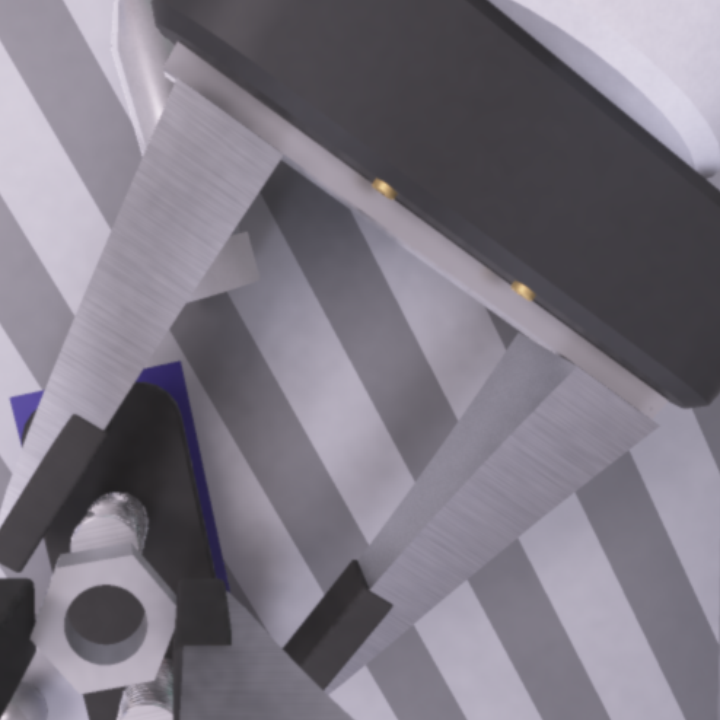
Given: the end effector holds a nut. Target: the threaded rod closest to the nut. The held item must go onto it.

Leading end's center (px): (106, 607)
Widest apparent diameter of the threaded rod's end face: 66 px
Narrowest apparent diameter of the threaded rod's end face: 64 px
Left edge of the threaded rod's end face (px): (72, 549)
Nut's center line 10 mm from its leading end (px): (106, 620)
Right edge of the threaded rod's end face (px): (138, 549)
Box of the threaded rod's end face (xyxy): [72, 517, 138, 581]
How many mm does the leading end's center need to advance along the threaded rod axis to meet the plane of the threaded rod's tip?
Hard to tell when looking along the axis: about 0 to 14 mm. A look from the side would help.
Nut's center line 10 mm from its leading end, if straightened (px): (101, 621)
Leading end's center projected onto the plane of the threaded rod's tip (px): (111, 593)
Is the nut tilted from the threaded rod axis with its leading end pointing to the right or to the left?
Left
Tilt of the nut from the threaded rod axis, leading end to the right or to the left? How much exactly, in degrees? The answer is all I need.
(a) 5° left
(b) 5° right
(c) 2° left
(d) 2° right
a
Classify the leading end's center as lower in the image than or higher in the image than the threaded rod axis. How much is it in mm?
Lower, 10.0 mm
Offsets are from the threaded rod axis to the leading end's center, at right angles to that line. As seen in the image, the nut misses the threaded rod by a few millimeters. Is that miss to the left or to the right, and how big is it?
To the right, 1.1 mm
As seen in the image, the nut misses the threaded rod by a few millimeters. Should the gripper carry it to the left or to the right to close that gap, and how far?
To the left, 1.1 mm
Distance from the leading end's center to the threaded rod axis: 10.0 mm
